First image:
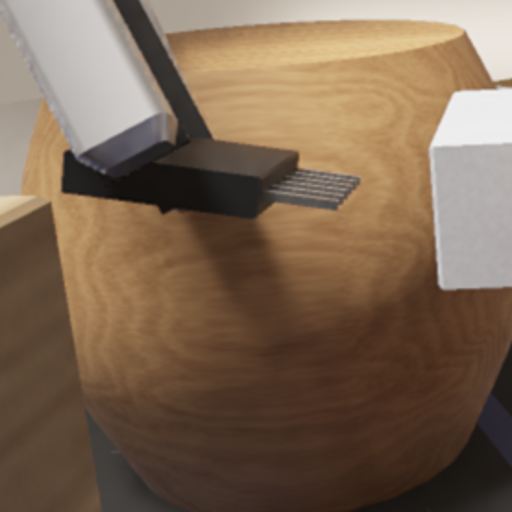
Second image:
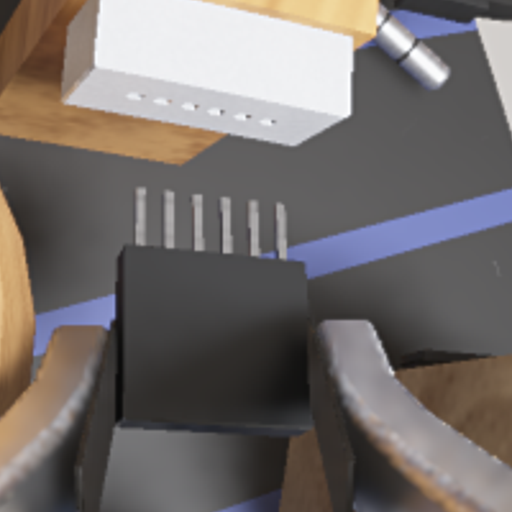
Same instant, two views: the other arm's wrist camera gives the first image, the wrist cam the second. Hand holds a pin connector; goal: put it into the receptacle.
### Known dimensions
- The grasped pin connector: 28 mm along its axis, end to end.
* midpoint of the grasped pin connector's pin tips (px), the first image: (349, 192)
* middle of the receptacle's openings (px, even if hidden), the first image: (446, 180)
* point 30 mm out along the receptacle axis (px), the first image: (185, 192)
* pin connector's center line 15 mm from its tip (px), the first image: (217, 174)
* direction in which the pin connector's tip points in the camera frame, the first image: [0.99, 0.14, 0.02]
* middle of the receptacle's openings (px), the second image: (203, 109)
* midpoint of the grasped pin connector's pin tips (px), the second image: (210, 197)
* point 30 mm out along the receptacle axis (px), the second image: (187, 354)
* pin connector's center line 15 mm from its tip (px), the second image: (212, 316)
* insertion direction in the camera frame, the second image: [0.07, -0.98, 0.17]
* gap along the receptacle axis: 10.8 mm
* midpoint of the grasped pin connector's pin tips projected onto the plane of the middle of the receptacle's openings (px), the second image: (216, 112)
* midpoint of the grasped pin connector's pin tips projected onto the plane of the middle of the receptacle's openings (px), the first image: (445, 188)
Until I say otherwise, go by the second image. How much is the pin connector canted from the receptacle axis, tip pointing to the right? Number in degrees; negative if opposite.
-4
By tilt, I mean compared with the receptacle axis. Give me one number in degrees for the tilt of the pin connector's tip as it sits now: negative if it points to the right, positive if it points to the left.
+4°
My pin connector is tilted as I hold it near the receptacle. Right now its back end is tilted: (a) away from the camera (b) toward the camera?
b
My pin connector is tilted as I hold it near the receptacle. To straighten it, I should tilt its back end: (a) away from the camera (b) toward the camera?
a
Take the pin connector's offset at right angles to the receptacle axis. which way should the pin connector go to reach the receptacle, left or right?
left
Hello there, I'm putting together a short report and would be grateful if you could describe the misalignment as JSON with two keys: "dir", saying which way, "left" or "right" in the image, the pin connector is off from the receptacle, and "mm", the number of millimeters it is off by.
{"dir": "right", "mm": 1.6}
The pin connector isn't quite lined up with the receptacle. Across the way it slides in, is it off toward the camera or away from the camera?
away
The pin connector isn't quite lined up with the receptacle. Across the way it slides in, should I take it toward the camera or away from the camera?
toward
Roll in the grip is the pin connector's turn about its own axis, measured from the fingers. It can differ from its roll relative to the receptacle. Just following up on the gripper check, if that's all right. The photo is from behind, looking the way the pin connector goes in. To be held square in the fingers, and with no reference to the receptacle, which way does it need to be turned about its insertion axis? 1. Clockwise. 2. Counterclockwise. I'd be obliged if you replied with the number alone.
2
